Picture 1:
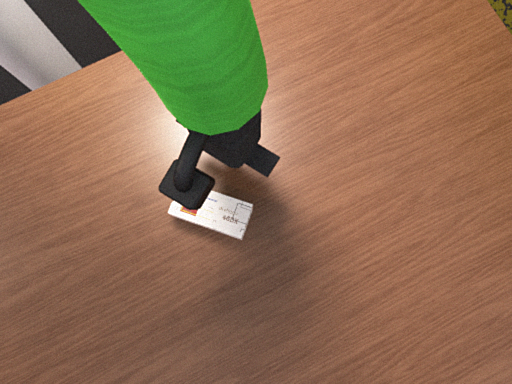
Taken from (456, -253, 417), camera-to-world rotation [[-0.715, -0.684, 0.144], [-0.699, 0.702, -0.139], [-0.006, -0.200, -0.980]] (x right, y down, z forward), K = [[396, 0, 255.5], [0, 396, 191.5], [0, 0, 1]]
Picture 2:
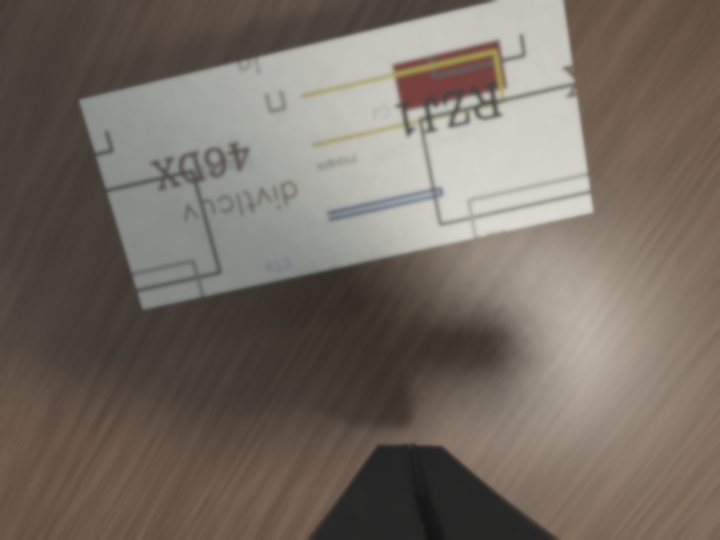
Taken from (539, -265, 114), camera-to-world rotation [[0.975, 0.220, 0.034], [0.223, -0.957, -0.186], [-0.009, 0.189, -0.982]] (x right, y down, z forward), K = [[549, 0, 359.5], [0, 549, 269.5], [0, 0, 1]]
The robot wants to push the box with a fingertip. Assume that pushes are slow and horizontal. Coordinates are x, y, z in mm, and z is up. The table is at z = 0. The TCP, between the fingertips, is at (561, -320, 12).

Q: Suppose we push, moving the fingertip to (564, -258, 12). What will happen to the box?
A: It slides, and turns counterclockwise by about 25° (seen from above).

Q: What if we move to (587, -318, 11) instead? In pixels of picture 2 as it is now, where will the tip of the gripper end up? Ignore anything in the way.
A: (532, 474)
